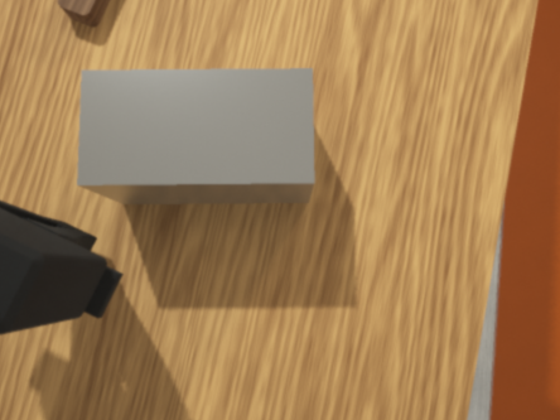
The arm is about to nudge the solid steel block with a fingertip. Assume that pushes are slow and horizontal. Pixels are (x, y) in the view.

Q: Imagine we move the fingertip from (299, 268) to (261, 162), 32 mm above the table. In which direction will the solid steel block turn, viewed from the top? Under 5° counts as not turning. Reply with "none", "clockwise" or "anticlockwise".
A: anticlockwise
